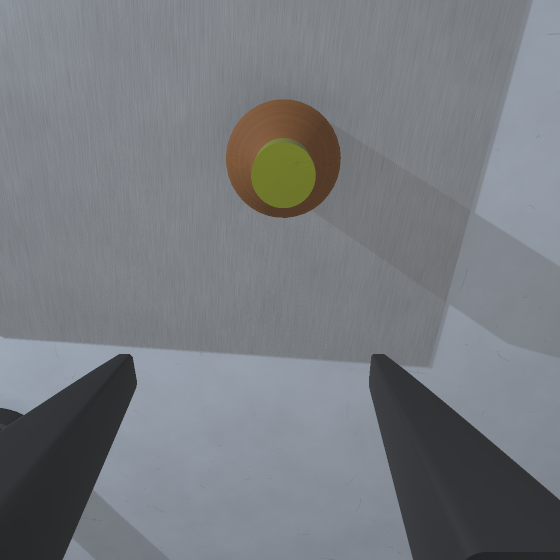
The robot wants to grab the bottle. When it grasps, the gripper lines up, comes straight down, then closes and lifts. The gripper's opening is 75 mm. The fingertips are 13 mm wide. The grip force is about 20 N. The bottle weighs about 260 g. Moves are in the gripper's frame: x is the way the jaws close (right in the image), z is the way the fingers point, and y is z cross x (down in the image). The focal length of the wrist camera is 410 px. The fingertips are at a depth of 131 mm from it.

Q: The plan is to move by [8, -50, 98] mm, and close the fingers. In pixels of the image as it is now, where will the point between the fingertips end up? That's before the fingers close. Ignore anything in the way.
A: [278, 164]

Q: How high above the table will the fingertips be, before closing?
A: 129 mm

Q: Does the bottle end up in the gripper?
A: Yes

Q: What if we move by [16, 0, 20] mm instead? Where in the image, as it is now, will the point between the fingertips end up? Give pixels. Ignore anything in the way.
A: [299, 336]

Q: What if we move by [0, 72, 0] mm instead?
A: [258, 523]

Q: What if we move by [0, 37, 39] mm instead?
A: [260, 385]

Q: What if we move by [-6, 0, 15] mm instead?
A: [238, 343]
